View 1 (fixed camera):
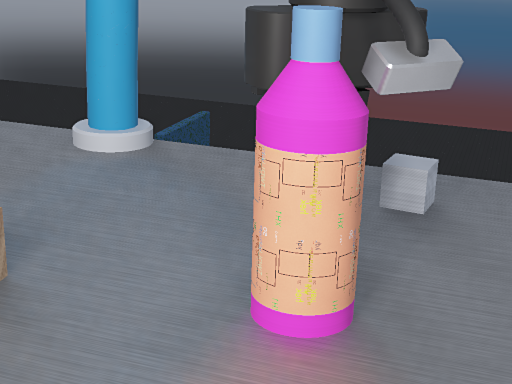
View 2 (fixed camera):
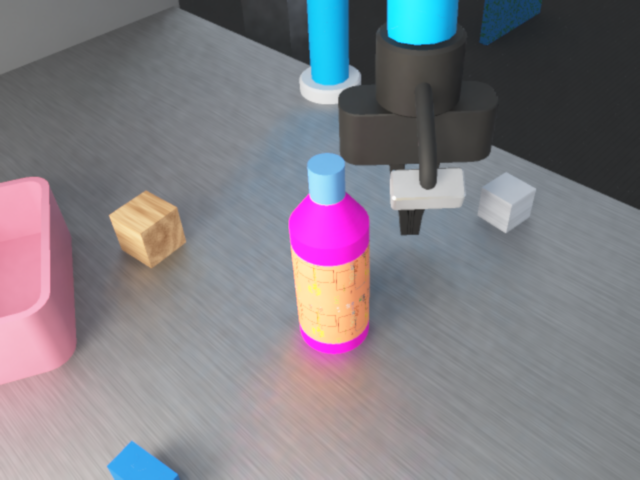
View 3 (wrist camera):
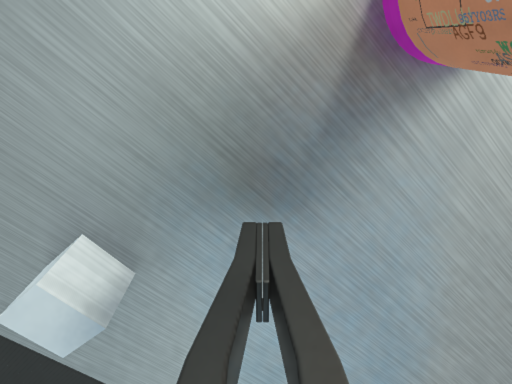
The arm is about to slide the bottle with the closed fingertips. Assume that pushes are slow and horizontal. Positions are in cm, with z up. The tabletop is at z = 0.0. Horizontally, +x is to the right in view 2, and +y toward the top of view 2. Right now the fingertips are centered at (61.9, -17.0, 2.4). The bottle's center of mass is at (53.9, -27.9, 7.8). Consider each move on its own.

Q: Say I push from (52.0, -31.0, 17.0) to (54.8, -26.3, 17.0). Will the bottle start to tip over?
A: Yes.

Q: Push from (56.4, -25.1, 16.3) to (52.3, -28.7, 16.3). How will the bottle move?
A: It starts to tip over.
